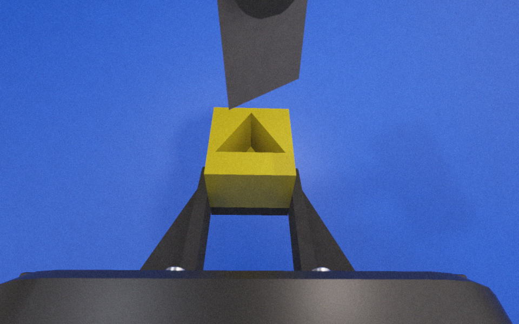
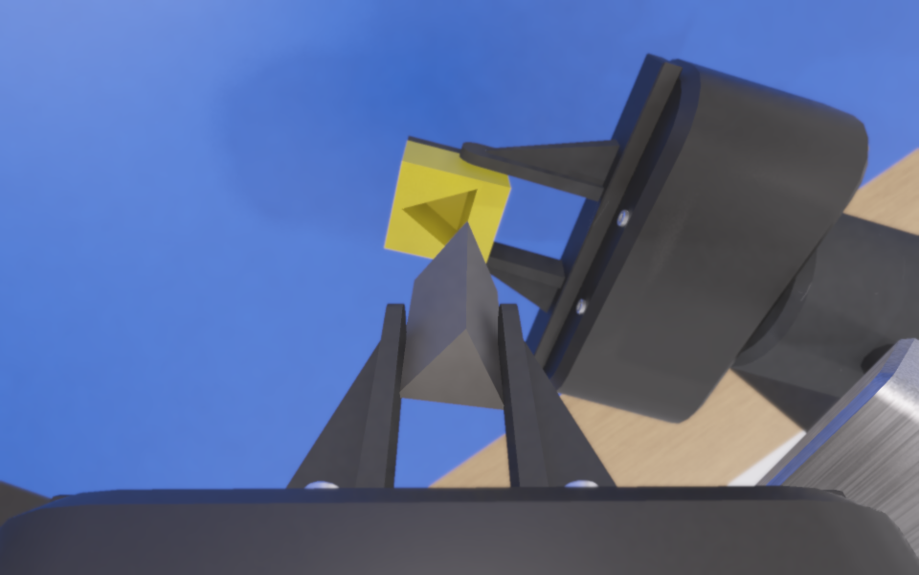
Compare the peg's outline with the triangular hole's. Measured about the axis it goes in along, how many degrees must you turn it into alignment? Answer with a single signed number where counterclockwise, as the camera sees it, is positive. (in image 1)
-36 degrees
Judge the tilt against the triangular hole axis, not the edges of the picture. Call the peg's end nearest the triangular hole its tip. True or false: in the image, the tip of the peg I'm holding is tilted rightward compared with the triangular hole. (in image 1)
True
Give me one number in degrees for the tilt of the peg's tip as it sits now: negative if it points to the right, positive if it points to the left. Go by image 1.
-2°
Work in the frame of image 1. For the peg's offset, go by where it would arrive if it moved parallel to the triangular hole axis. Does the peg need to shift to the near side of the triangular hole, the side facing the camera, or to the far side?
far
